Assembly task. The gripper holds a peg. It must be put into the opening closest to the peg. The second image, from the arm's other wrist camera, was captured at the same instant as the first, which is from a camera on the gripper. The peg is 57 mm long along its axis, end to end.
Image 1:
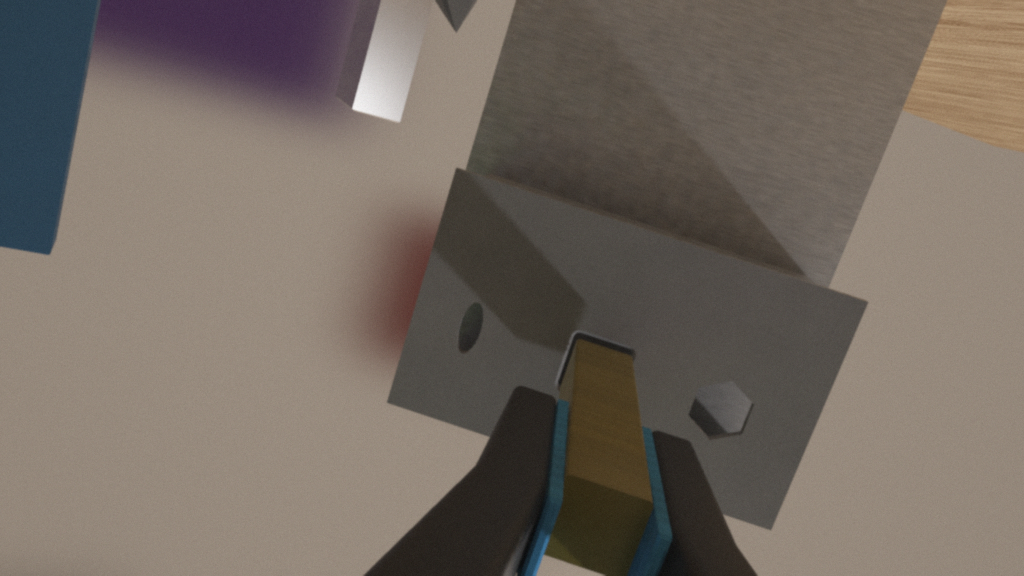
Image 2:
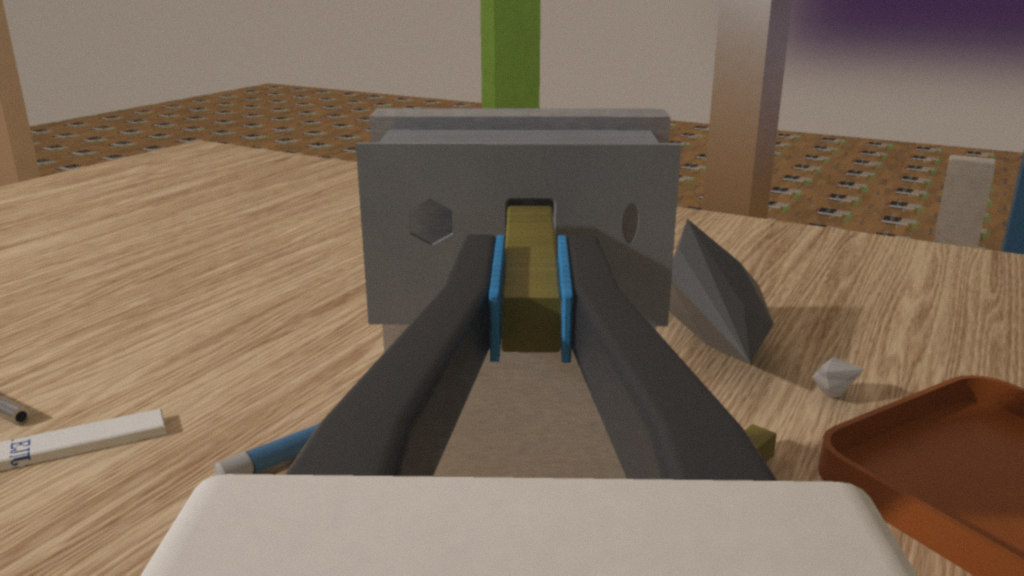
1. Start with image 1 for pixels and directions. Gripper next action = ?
It's lined up and straight, so slide it straight in.
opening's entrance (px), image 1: (594,369)
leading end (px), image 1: (596,374)
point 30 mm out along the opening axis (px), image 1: (595,430)
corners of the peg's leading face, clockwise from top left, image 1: (577,338), (633,356), (614,409), (559,391)
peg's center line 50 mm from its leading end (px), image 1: (595,499)
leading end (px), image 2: (529,227)
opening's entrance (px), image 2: (530,222)
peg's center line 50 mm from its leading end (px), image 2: (531,309)
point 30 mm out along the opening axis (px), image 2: (530,265)
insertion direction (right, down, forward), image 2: [0.02, -0.37, 0.93]
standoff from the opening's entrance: 3 mm
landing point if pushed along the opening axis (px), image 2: (529,223)
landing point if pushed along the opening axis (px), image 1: (595,368)
